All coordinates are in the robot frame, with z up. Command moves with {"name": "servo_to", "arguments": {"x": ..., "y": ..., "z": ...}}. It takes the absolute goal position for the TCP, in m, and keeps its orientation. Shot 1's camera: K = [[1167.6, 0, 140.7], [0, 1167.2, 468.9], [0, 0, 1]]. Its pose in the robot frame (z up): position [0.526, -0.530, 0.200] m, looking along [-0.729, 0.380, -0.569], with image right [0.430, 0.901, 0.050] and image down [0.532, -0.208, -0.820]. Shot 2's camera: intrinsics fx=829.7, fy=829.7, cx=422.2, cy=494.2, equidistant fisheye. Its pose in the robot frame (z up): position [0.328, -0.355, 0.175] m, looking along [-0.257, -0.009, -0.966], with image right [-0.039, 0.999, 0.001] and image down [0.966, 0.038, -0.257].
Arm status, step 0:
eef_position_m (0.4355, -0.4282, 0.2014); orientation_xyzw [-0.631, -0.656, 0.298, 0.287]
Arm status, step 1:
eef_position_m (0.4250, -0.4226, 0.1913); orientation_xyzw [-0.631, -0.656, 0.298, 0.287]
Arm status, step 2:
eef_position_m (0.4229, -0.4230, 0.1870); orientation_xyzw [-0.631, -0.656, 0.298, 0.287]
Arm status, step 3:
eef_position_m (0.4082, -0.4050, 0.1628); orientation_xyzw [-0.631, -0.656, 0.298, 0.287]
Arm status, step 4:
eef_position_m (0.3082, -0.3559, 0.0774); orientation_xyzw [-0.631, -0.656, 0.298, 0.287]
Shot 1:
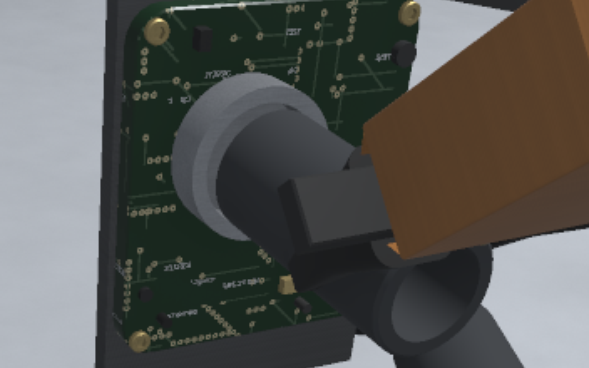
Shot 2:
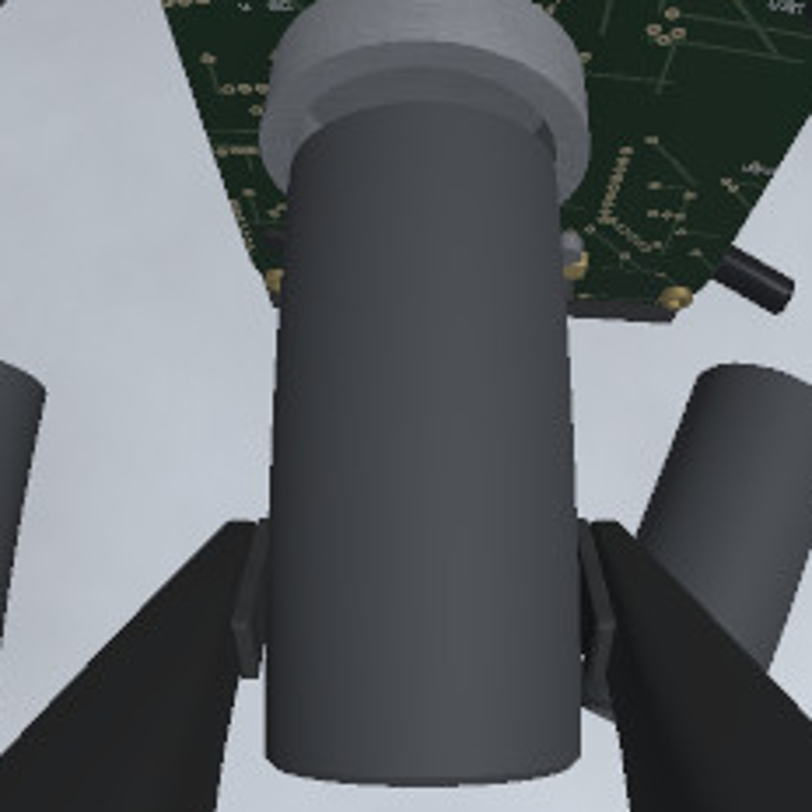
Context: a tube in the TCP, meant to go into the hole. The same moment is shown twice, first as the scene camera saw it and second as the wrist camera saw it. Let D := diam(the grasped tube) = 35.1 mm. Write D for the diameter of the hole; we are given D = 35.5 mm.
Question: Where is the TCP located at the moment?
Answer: (0.3082, -0.3559, 0.0774)
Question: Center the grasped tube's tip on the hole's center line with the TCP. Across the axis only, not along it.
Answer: {"name": "servo_to", "arguments": {"x": 0.3082, "y": -0.3559, "z": 0.0774}}
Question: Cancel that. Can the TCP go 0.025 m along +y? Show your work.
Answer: Now at (0.3082, -0.3559, 0.0774)
Move by (0.0000, 0.0250, 0.0000)
x: 0.3082 + 0.0000 = 0.3082
y: -0.3559 + 0.0250 = -0.3309
z: 0.0774 + 0.0000 = 0.0774
Final answer: {"name": "servo_to", "arguments": {"x": 0.3082, "y": -0.3309, "z": 0.0774}}
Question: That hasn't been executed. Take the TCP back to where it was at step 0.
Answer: {"name": "servo_to", "arguments": {"x": 0.4355, "y": -0.4282, "z": 0.2014}}
